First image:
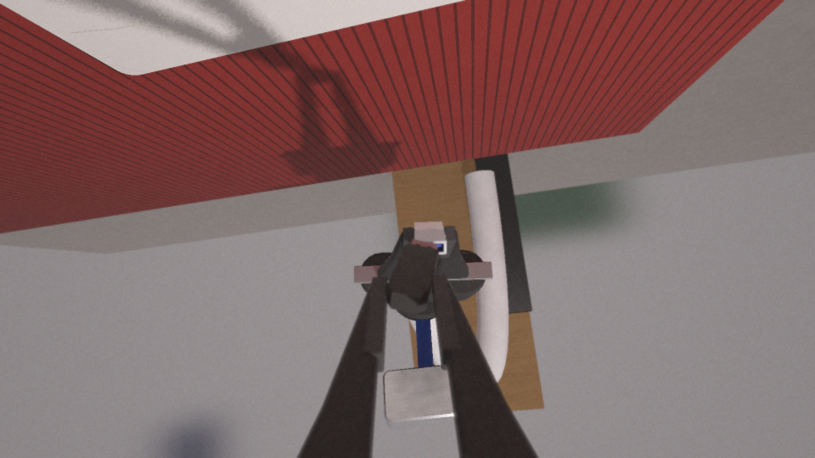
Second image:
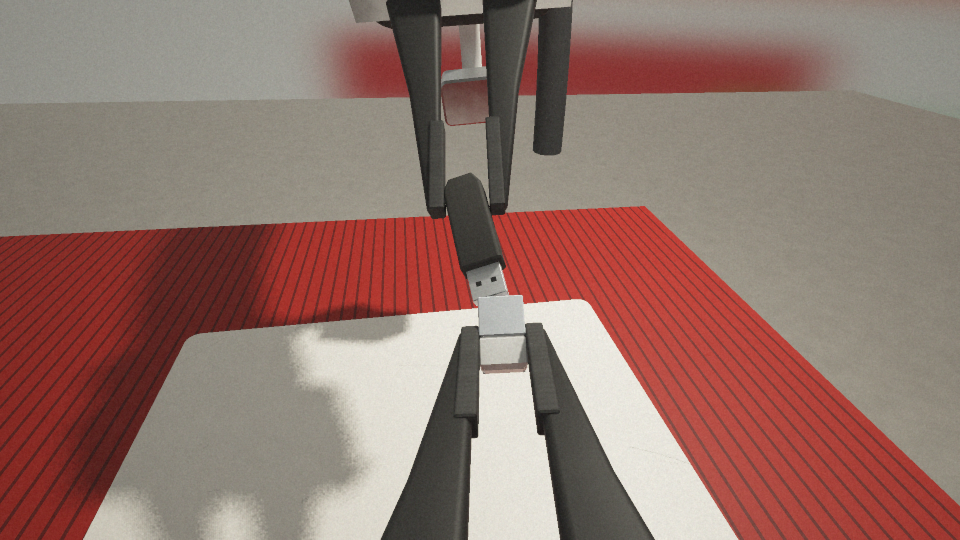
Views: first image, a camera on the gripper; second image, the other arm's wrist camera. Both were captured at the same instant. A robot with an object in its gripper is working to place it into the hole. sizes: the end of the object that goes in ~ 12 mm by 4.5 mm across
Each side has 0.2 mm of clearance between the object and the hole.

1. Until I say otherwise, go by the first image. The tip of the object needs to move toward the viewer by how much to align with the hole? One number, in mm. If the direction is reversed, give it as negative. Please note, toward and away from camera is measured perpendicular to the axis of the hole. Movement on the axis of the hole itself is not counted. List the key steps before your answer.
The first image: leading end at [424, 245], hole at [430, 248]
The second image: leading end at [491, 298], hole at [500, 299]
Let g be the gap along the axis, d the offset away from the first image's camera, and s the offset to the right in the first image
s ≈ -2.8 mm
In the first image it looks -1.5 mm out along the axis: 0.46 g + 0.89 d + 0.01 s = -1.5
In the second image it looks 0.5 mm out along the axis: 0.93 g + 0.37 d - 0.04 s = 0.5
Solving: g = 1.4 mm, d = -2.4 mm
Final answer: -2.4

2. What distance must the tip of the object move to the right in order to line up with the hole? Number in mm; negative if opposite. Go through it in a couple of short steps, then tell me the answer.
Leading end at [424, 245], hole at [430, 248]
Gap along the axis ≈ 1.3 mm
Pushed straight in, it lands at [424, 244]
Its miss has a component of 5.9 px to the left
Scale that way ≈ 2.14 px/mm
Offset = 5.9 / 2.14 = 2.8 mm
Final answer: 2.8

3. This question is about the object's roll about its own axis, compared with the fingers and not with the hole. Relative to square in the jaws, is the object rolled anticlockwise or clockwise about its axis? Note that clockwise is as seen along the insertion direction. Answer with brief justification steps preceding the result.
Across its leading end, its midline runs from [411, 243] to [437, 248]
Square in the fingers, that would run from [411, 245] to [437, 246]
So it's rolled about 11° clockwise
Final answer: Clockwise

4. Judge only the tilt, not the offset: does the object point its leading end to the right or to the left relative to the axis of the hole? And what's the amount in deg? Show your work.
Leading end at [424, 245]
50 mm back along its center line: [406, 299]
If it were straight, that would be at [431, 309]
The difference has a component of 23.9 px to the left
At about 2.81 px/mm, that's 23.9 / 2.81 = 8.5 mm
Its tail end leans asin(8.5 / 50) = 10° that way, so its leading end points to the right
Final answer: 10° right

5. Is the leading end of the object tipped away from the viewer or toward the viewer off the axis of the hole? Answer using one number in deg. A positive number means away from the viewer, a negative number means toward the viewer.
6

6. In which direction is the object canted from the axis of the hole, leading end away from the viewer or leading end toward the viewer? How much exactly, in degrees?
6° away

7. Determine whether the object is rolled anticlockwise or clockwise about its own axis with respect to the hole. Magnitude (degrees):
10° clockwise

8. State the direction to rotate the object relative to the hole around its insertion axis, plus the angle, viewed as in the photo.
counterclockwise, 10°
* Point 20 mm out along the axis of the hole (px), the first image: [433, 269]
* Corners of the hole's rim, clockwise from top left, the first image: [417, 244], [443, 243], [443, 252], [417, 253]
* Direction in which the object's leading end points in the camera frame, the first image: [0.17, -0.34, 0.92]
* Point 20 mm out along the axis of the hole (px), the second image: [497, 246]
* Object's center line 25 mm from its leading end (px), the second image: [476, 239]
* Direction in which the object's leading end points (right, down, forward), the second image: [0.21, 0.84, -0.50]
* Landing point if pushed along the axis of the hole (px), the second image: [491, 302]

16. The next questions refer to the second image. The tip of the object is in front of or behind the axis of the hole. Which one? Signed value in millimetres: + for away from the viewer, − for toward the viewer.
2.1

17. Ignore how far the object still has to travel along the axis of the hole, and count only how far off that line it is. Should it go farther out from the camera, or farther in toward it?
Farther in toward the camera, 2.1 mm.
